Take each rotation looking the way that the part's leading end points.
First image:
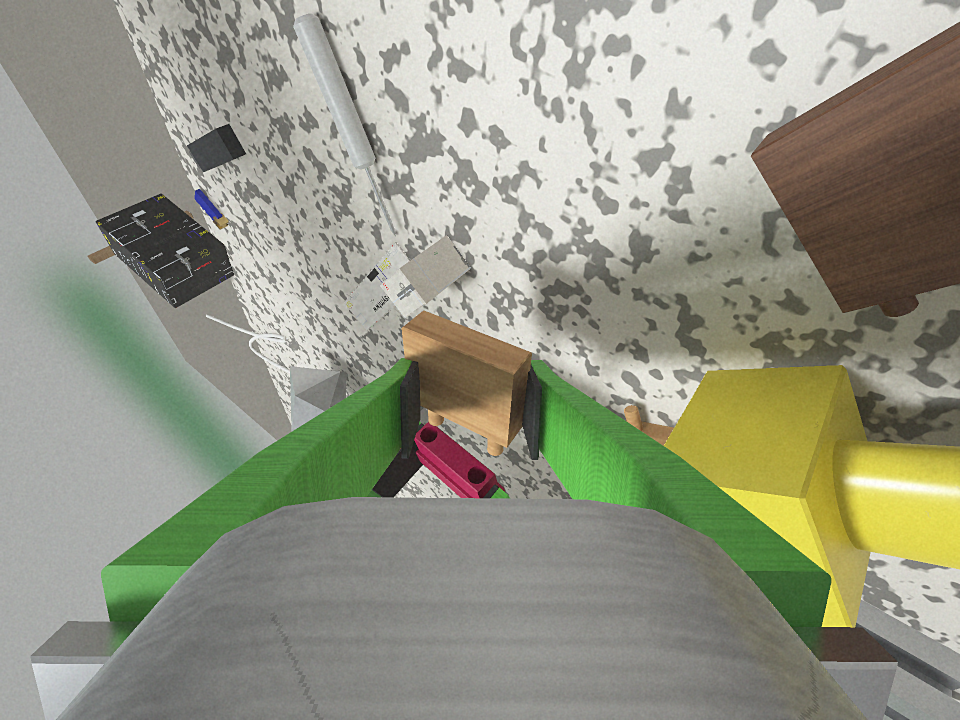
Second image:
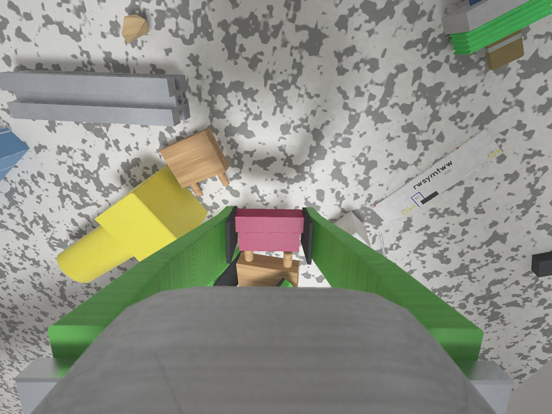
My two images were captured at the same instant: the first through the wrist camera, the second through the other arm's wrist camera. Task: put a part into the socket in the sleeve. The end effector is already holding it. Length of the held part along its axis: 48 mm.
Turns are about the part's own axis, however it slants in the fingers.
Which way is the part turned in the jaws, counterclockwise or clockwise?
Clockwise
